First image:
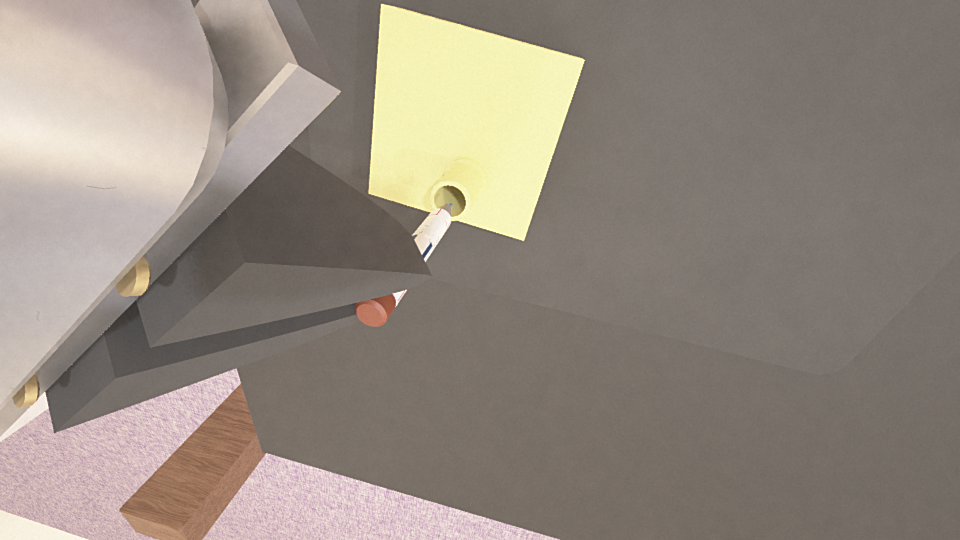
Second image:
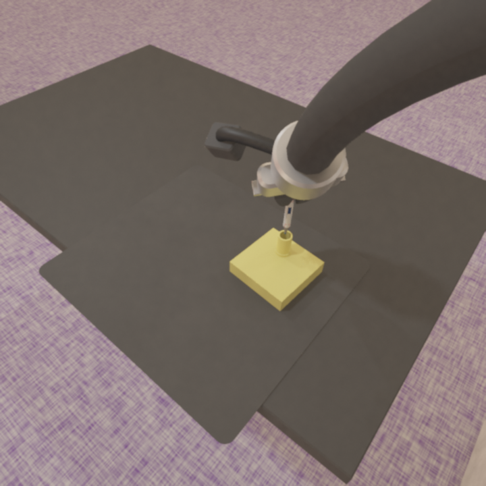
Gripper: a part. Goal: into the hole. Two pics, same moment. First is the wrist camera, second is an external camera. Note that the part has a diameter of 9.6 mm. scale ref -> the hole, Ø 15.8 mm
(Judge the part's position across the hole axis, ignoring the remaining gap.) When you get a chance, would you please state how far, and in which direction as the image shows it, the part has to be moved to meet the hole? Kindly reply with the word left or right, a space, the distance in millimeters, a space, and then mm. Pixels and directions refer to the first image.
left 0.8 mm
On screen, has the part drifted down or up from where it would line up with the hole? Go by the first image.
Down
